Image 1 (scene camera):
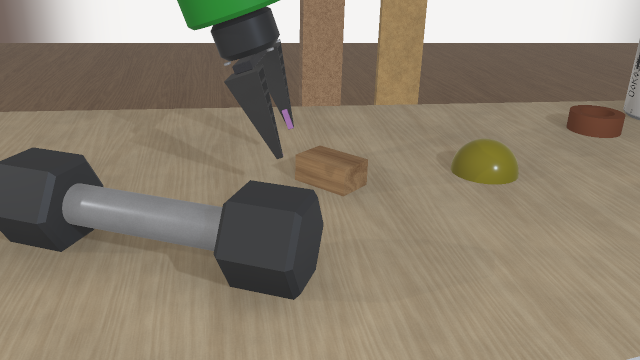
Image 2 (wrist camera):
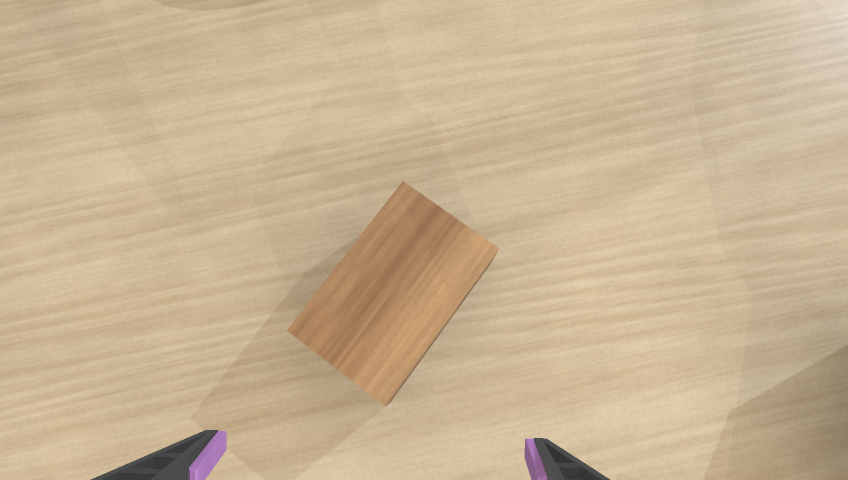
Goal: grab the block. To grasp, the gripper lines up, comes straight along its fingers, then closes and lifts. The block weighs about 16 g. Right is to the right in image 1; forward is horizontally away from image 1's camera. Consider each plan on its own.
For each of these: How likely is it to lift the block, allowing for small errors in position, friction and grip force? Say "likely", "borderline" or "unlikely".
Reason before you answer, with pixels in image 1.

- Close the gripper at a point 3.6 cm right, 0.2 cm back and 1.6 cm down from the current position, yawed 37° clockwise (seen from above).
Open fingertips: (305, 174) and (358, 153)
Their height above the table: 1.4 cm
Way in: clear.
The fingers overlap it by 0.7 cm from their tips.
Width at the pads: 2.9 cm
Once gripped, the pads press on it head-on.
Weight: about 16 g
Center of mass: (331, 169)
The pads can hold that.
Answer: likely

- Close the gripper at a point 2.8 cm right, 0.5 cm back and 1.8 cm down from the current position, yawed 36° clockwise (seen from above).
Open fingertips: (294, 180) and (348, 157)
Their height above the table: 1.1 cm
Way in: clear.
The fingers overlap it by 1.0 cm from their tips.
Width at the pads: 2.9 cm
Once gripped, the pads press on it head-on.
Weight: about 16 g
Center of mass: (331, 169)
The pads can hold that.
Answer: likely

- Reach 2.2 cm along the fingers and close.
Open fingertips: (291, 184) and (299, 153)
Their height above the table: 0.9 cm
Way in: clear.
The fingers overlap it by 0.6 cm from their tips.
They only catch its edge, so the first finger pushes it aside.
Answer: unlikely

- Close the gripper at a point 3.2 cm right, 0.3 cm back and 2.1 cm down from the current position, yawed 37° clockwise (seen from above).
Open fingertips: (300, 182) and (354, 160)
Their height above the table: 0.8 cm
Way in: clear.
The fingers overlap it by 1.4 cm from their tips.
Width at the pads: 2.9 cm
Once gripped, the pads press on it head-on.
Weight: about 16 g
Center of mass: (331, 169)
The pads can hold that.
Answer: likely

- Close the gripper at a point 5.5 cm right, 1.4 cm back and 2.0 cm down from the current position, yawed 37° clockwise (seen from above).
Open fingertips: (332, 187) and (384, 164)
Their height above the table: 1.0 cm
Way in: clear.
The fingers overlap it by 1.2 cm from their tips.
Width at the pads: 2.9 cm
Once gripped, the pads press on it about 5° from head-on.
Weight: about 16 g
Center of mass: (331, 169)
The pads can hold that.
Answer: likely
